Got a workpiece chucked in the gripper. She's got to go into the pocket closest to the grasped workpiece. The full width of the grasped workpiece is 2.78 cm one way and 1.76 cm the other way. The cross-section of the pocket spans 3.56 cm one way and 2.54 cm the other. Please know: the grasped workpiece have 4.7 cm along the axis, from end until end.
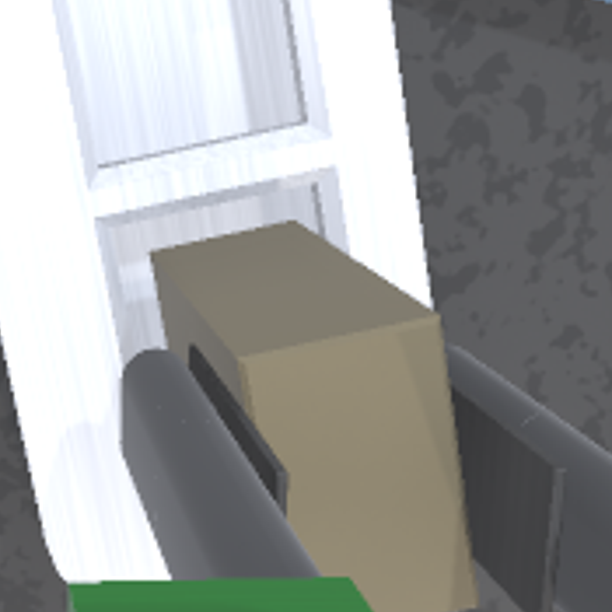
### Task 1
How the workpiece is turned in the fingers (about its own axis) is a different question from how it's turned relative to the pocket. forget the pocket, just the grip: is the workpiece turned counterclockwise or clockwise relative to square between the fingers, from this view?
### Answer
counterclockwise
